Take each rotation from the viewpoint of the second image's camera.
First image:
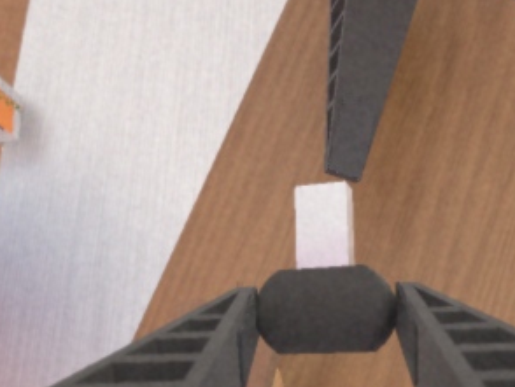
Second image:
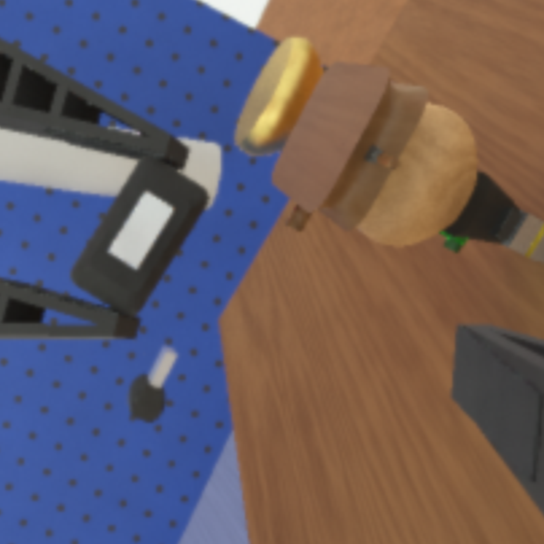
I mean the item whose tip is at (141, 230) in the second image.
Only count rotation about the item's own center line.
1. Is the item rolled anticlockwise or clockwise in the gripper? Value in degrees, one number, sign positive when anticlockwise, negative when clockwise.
-16.1
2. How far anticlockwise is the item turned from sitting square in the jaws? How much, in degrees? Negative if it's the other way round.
-16.1
